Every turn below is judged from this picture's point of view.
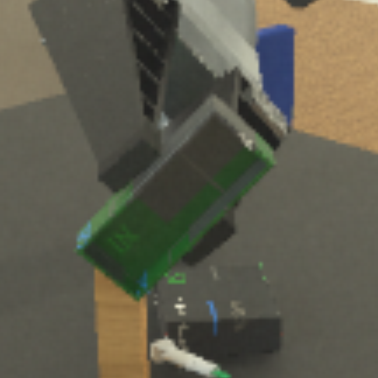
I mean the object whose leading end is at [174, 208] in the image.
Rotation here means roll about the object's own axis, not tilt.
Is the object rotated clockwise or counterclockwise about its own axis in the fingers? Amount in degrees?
Counterclockwise, 5°

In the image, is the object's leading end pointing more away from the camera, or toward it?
Toward

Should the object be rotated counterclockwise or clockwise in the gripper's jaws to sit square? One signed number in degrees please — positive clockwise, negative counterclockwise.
5
